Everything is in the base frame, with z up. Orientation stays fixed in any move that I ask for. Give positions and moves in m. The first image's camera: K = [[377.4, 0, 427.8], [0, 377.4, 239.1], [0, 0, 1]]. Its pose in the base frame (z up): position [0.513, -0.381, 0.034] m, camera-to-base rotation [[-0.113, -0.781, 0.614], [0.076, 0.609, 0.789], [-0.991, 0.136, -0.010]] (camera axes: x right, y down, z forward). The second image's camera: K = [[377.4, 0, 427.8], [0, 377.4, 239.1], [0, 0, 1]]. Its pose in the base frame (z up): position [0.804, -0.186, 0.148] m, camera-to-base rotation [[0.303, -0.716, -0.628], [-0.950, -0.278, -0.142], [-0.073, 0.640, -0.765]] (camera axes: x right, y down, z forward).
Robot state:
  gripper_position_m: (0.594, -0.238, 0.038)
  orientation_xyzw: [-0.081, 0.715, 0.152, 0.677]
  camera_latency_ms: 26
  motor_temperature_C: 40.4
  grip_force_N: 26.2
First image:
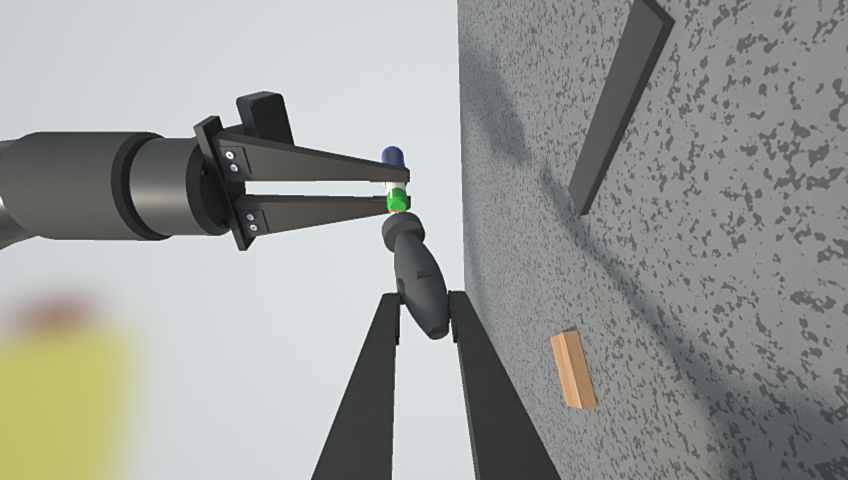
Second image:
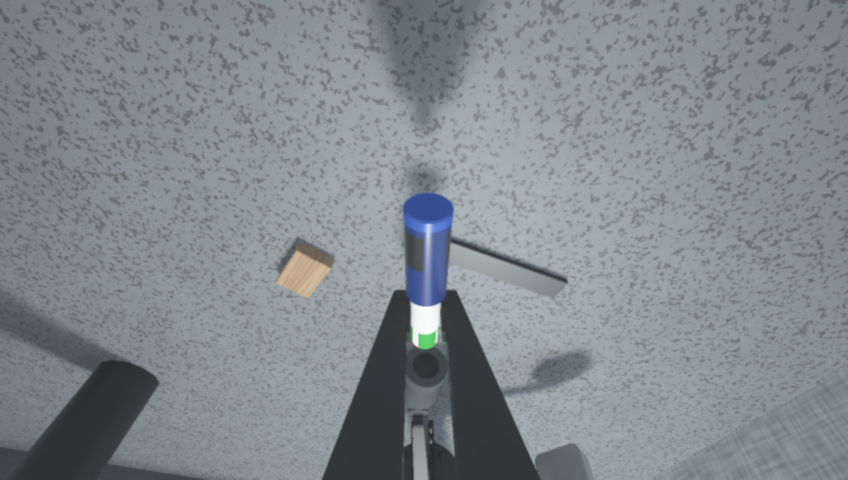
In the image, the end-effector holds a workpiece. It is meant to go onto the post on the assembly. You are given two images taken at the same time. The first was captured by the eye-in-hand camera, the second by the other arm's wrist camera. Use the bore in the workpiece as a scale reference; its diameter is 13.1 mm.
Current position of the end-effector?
(0.594, -0.238, 0.038)
